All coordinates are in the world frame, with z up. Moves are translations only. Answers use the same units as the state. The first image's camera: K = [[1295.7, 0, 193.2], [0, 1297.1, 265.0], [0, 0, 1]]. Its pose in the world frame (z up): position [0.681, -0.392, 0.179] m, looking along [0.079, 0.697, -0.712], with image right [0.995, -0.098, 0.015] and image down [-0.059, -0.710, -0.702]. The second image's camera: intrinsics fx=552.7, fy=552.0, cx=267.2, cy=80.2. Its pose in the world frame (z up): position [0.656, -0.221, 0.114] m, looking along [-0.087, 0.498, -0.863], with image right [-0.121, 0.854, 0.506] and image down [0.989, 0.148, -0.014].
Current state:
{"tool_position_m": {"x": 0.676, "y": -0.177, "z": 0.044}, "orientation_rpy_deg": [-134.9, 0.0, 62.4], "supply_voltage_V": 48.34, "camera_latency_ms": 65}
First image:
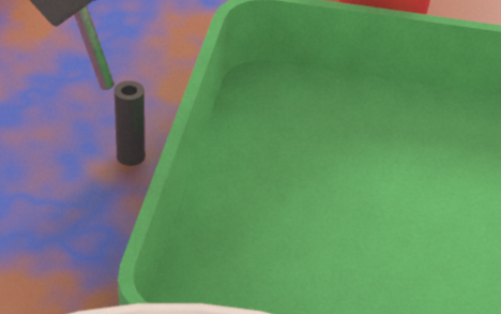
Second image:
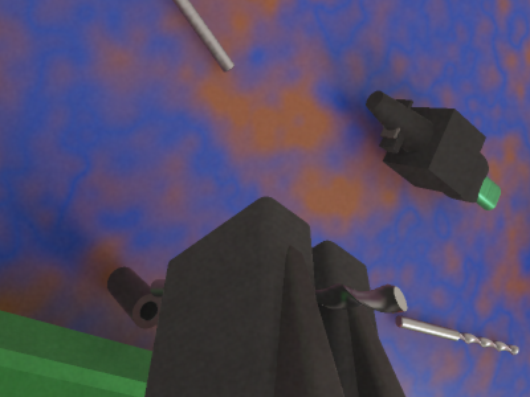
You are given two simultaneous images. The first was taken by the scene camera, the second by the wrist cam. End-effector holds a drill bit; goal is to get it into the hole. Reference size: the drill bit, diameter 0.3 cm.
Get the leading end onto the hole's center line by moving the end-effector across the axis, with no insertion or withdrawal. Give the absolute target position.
{"x": 0.680, "y": -0.178, "z": 0.044}
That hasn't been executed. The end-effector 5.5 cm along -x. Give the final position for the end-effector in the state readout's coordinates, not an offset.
{"x": 0.621, "y": -0.177, "z": 0.044}
